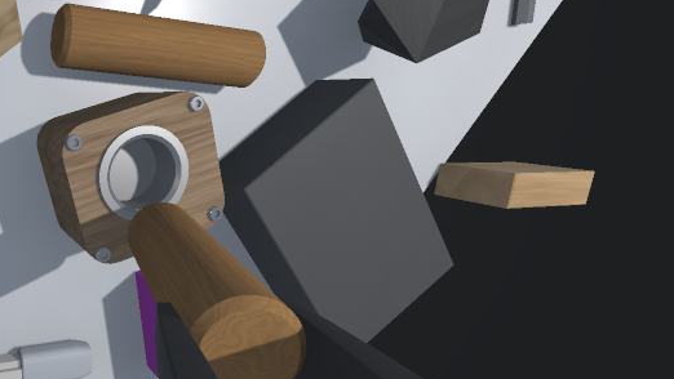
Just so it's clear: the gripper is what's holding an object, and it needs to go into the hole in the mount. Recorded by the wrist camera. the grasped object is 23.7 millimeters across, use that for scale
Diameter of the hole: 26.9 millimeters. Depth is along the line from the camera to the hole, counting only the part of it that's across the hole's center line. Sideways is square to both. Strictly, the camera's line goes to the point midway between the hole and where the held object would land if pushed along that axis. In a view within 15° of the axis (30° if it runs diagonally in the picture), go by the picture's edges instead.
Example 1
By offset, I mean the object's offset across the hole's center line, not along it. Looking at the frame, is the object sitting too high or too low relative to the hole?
Too low
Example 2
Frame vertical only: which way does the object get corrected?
Toward the top
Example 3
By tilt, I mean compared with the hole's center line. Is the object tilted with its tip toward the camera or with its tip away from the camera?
It's tilted 14.6° with its tip away from the camera.
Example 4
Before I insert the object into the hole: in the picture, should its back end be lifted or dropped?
Lifted
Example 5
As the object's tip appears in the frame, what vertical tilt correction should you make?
Tip tilted down
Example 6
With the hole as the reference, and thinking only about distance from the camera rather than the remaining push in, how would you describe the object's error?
Further from the camera than the target
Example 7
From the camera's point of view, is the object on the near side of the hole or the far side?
The far side.
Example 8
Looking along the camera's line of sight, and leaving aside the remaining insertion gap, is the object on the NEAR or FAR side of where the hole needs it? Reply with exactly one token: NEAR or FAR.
FAR
